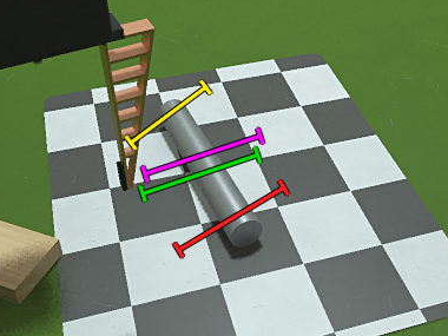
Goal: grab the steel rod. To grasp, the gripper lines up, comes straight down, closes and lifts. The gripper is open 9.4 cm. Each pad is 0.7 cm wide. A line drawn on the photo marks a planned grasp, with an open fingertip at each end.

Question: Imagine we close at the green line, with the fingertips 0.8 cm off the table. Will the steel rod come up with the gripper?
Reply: Yes
